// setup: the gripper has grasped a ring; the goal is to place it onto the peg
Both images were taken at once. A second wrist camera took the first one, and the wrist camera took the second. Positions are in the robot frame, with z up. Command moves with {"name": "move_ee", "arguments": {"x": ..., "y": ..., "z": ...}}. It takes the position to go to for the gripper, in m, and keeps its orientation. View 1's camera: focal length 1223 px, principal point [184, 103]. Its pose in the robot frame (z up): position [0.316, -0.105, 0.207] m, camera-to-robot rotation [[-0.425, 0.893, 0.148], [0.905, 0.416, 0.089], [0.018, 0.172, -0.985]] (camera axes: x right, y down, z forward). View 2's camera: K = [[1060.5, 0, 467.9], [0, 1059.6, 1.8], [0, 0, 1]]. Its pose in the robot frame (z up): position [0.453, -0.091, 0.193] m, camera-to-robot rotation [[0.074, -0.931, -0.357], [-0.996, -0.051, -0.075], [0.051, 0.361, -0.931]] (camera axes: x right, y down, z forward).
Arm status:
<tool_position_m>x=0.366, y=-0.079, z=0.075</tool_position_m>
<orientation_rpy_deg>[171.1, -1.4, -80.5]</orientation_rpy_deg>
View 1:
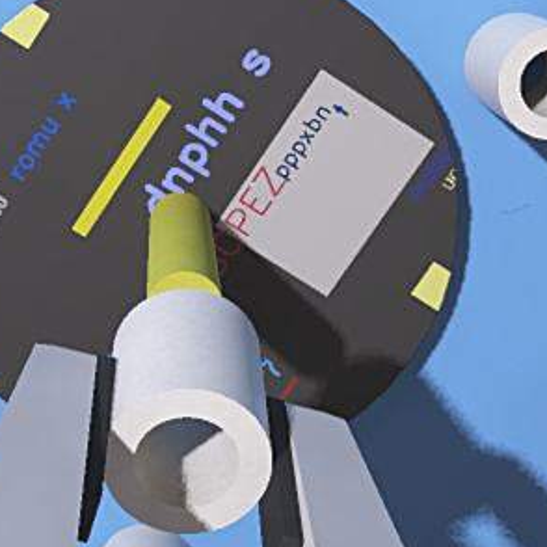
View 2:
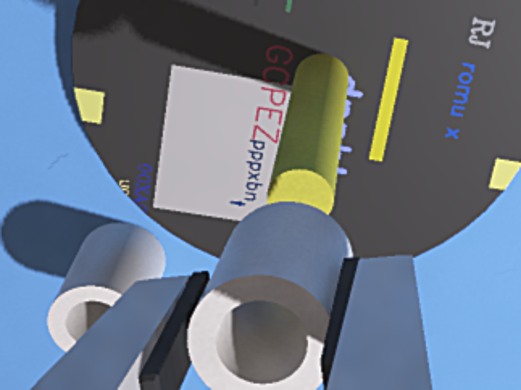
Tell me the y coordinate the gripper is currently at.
-0.079
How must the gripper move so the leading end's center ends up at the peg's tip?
{"name": "move_ee", "arguments": {"x": 0.366, "y": -0.079, "z": 0.059}}
